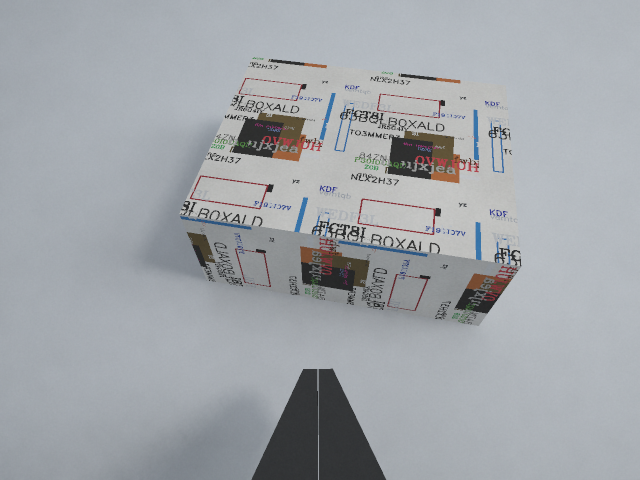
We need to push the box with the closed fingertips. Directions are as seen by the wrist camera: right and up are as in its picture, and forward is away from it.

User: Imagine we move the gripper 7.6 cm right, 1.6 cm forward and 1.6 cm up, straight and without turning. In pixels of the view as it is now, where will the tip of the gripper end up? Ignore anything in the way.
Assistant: [564, 323]

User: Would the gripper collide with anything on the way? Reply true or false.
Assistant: false

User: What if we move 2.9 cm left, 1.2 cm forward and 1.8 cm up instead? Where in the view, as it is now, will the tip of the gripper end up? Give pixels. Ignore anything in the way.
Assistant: [222, 318]

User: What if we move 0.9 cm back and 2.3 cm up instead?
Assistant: [317, 313]

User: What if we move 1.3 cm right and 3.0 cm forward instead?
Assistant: [355, 361]
